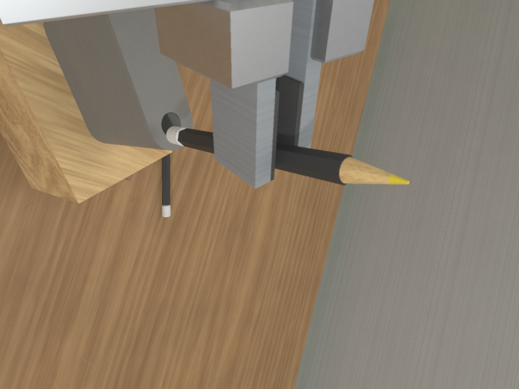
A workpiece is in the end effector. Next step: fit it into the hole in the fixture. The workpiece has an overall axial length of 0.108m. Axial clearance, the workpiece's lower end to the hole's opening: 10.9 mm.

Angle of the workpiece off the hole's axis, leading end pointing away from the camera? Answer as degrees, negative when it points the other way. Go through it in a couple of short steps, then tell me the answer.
Leading end at [173, 134]
50 mm back along its center line: [242, 148]
If it were straight, that would be at [265, 140]
The difference has a component of 19.6 px toward the camera
At about 1.85 px/mm, that's 19.6 / 1.85 = 10.6 mm
Its back end leans asin(10.6 / 50) = 12° that way, so its leading end points away from the camera
Answer: 12

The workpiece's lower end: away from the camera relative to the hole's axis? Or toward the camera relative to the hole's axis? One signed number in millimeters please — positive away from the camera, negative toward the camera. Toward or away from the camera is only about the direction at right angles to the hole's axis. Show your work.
Leading end at [173, 134], hole at [171, 124]
Gap along the axis ≈ 10.9 mm
Pushed straight in, it lands at [157, 133]
Its miss has a component of 13.5 px toward the camera
Scale that way ≈ 1.79 px/mm
Offset = 13.5 / 1.79 = 7.5 mm
Answer: -7.5

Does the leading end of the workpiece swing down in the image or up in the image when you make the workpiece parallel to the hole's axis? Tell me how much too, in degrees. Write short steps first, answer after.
Leading end at [173, 134]
50 mm back along its center line: [242, 148]
If it were straight, that would be at [265, 140]
The difference has a component of 8.4 px down in the image
At about 2.98 px/mm, that's 8.4 / 2.98 = 2.8 mm
Its back end leans asin(2.8 / 50) = 3° that way, so its leading end points up in the image
Answer: 3° down

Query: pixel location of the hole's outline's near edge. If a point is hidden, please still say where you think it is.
[161, 123]

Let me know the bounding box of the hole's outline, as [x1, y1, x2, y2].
[161, 112, 180, 136]

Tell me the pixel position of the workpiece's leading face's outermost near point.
[167, 134]

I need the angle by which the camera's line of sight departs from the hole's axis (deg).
38

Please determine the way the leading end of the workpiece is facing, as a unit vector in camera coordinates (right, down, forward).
[-0.62, -0.22, 0.75]

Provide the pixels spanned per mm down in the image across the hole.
2.2

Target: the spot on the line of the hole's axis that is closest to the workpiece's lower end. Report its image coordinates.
[187, 125]
